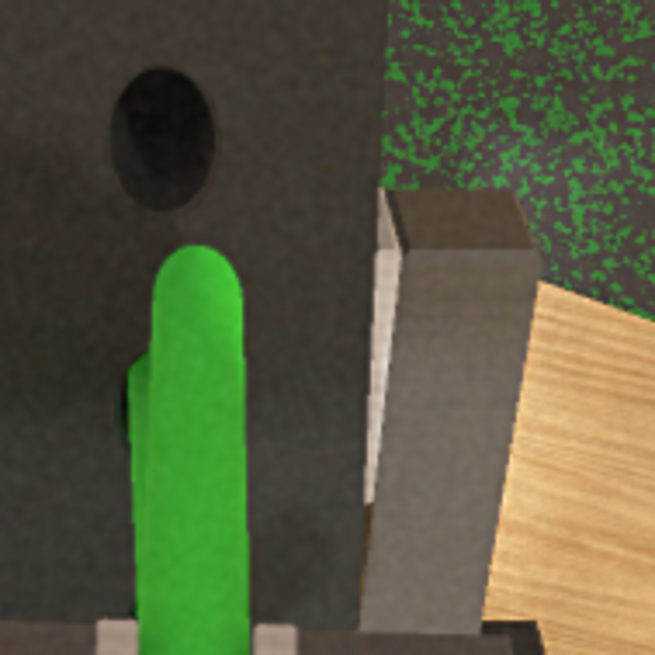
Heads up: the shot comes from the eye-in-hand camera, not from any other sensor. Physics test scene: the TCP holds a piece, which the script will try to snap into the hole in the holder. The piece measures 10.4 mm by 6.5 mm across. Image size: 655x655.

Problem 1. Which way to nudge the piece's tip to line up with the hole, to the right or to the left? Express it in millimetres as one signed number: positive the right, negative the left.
-1.5
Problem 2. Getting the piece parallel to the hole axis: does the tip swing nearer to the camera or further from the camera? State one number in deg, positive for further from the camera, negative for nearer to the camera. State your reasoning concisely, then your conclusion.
Tip at x=197, y=300
30 mm back along its center line: x=194, y=589
If it were straight, that would be at x=224, y=550
The difference has a component of 38.6 px further from the camera
At about 12.93 px/mm, that's 38.6 / 12.93 = 3.0 mm
Its rear end leans asin(3.0 / 30) = 6° that way, so its tip points nearer to the camera
Answer: 6
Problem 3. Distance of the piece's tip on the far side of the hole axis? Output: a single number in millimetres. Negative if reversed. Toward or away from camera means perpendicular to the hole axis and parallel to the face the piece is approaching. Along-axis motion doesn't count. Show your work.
Tip at x=197, y=300, hole at x=162, y=144
Gap along the axis ≈ 9.5 mm
Pushed straight in, it lands at x=191, y=239
Its miss has a component of 97.6 px further from the camera
Scale that way ≈ 11.8 px/mm
Offset = 97.6 / 11.8 = 8.3 mm
Answer: 8.3
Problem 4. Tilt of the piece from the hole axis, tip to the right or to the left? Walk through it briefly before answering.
Tip at x=197, y=300
30 mm back along its center line: x=194, y=589
If it were straight, that would be at x=224, y=550
The difference has a component of 33.7 px to the left
At about 16.47 px/mm, that's 33.7 / 16.47 = 2.0 mm
Its rear end leans asin(2.0 / 30) = 4° that way, so its tip points to the right
Answer: right
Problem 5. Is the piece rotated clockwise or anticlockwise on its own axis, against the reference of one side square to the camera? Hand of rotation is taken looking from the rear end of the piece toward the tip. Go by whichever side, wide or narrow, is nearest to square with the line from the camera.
anticlockwise
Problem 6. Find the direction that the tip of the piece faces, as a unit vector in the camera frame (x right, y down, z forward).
[0.01, -0.65, 0.76]
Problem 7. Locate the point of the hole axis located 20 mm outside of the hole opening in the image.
x=173, y=274
